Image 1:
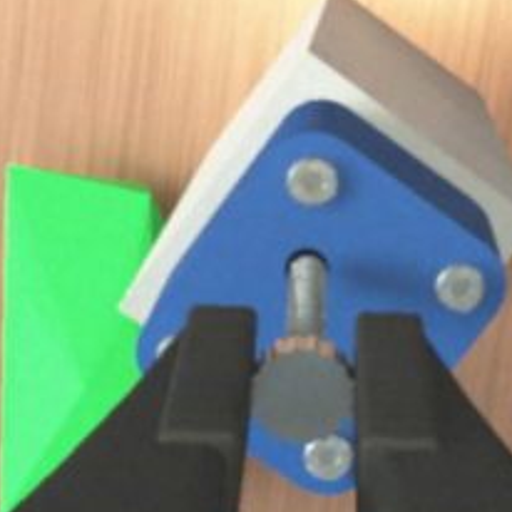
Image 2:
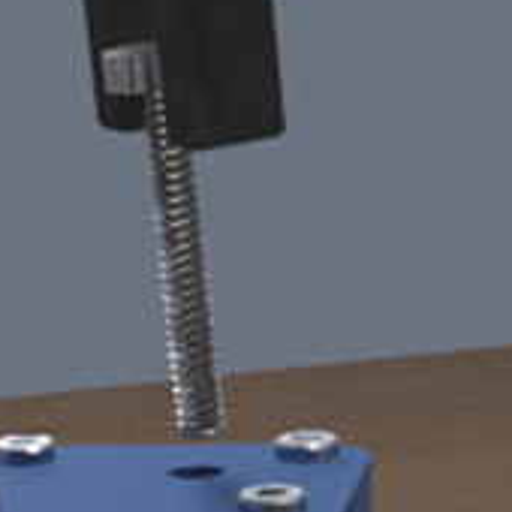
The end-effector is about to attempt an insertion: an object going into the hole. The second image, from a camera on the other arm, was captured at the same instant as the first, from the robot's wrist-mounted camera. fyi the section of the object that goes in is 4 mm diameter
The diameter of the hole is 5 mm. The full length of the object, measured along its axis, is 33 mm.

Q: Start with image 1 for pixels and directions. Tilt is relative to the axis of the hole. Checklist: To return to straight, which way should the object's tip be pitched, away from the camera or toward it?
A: The tip should be pitched 4° away from the camera.

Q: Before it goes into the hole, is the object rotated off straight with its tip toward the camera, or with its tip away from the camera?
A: It's rotated with its tip toward the camera.

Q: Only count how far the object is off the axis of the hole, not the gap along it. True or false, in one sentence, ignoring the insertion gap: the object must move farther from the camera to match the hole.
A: True, it must move farther from the camera.

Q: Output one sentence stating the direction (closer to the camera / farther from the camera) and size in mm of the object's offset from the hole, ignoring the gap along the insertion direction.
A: The object is 0.7 mm closer to the camera.

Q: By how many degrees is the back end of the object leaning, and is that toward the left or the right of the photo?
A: 2°, toward the right.

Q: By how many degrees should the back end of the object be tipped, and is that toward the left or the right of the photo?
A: 2°, toward the left.
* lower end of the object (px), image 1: (308, 271)
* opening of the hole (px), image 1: (307, 269)
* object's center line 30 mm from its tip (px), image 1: (303, 383)
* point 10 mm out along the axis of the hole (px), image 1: (302, 294)
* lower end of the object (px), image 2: (202, 432)
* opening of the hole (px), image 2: (196, 472)
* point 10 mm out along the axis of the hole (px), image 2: (190, 356)
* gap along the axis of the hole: 3.4 mm
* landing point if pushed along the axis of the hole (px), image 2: (204, 471)
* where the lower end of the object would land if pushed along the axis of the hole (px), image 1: (309, 263)

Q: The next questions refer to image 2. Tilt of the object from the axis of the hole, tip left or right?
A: right

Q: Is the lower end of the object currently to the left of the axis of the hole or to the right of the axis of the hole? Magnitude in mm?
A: right, 0.7 mm
